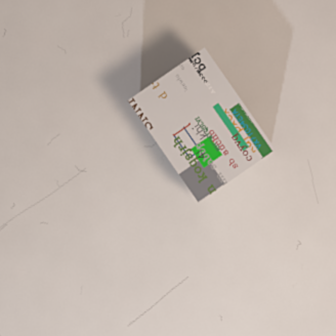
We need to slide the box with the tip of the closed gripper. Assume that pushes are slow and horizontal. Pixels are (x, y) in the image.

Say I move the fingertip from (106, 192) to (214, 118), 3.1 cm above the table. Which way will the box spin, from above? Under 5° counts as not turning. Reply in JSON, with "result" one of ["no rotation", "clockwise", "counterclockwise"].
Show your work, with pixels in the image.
In the image, it goes mostly right.
The center of mass is at (202, 128).
The push's line passes through the center of mass.
Pushing right, through the center of mass, slides it with almost no turn.
Answer: {"result": "no rotation"}
